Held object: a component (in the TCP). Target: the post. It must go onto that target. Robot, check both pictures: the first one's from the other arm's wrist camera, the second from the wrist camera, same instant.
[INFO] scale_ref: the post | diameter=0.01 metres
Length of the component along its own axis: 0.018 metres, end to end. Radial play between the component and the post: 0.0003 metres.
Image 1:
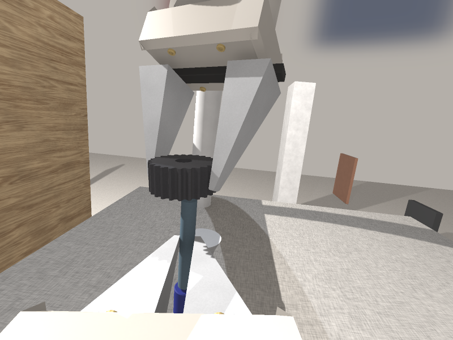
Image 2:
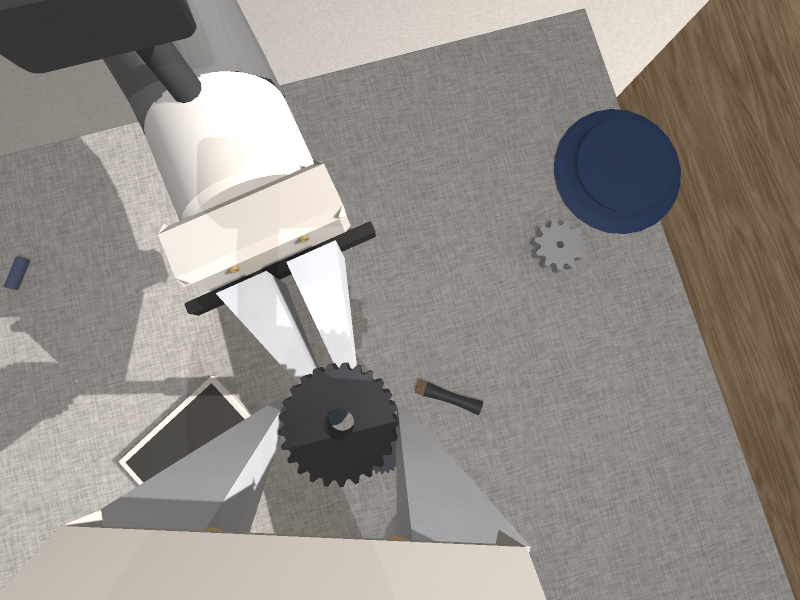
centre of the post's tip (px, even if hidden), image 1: (189, 196)
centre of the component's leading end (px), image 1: (184, 188)
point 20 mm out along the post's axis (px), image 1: (191, 165)
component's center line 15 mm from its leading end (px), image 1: (183, 165)
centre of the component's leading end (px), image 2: (342, 416)
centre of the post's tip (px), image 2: (332, 413)
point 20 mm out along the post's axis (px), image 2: (323, 420)
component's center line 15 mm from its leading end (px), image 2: (339, 422)
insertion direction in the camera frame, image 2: [-0.01, 0.14, 0.99]
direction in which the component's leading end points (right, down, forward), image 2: [-0.07, 0.14, 0.99]
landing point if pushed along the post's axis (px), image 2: (344, 415)
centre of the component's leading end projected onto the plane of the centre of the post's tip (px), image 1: (183, 194)
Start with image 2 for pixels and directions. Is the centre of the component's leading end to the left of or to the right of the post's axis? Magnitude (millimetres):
right, 5 mm
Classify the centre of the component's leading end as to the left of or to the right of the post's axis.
right
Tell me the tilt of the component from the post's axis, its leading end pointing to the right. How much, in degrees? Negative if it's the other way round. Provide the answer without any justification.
-3
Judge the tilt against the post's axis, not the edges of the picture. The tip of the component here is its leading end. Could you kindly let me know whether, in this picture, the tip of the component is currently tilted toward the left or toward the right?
The tip is tilted toward the left.
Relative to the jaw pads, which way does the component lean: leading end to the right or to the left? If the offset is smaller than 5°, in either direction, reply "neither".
neither
